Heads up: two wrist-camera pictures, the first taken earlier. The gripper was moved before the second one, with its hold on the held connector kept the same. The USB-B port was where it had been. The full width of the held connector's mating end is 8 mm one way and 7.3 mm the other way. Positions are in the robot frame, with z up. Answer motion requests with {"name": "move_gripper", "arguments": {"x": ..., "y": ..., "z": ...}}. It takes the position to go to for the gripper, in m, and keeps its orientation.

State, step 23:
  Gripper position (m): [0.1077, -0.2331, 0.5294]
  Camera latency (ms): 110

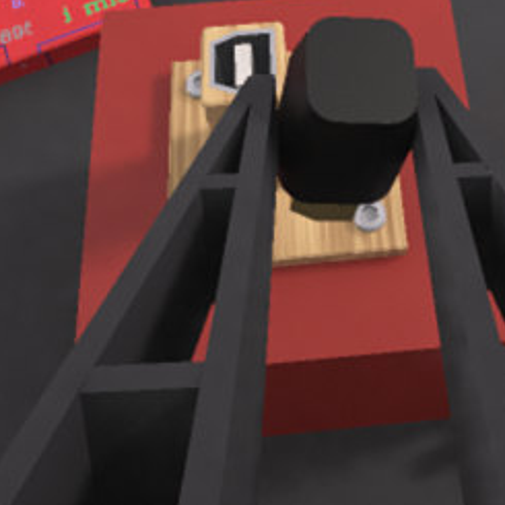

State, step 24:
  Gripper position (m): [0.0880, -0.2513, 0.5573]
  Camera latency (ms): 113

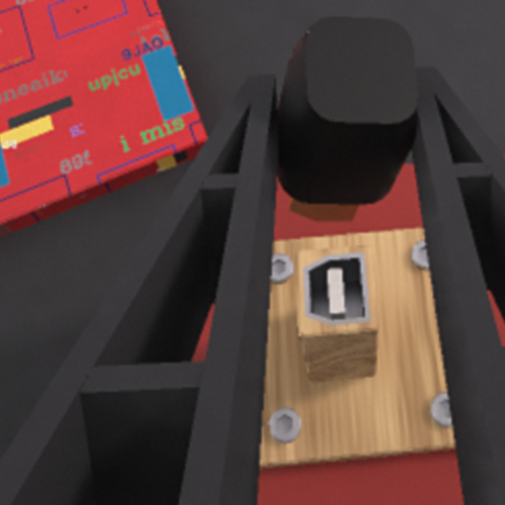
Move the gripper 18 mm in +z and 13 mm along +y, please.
{"name": "move_gripper", "arguments": {"x": 0.0880, "y": -0.2383, "z": 0.5753}}
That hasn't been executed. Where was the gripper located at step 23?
[0.1077, -0.2331, 0.5294]
